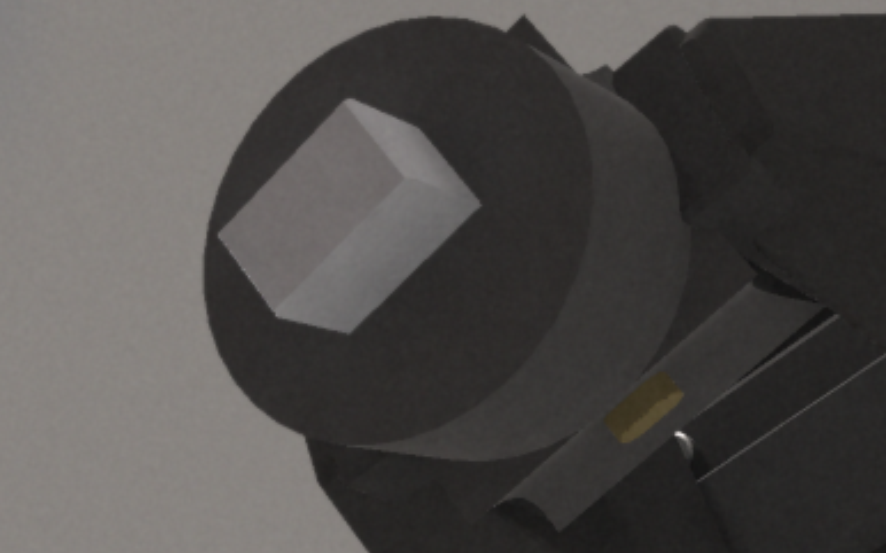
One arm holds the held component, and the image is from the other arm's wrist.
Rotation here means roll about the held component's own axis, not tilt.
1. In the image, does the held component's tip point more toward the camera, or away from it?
Toward
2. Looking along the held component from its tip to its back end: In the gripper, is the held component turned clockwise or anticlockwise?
Anticlockwise
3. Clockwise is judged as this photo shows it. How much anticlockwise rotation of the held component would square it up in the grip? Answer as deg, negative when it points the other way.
-7
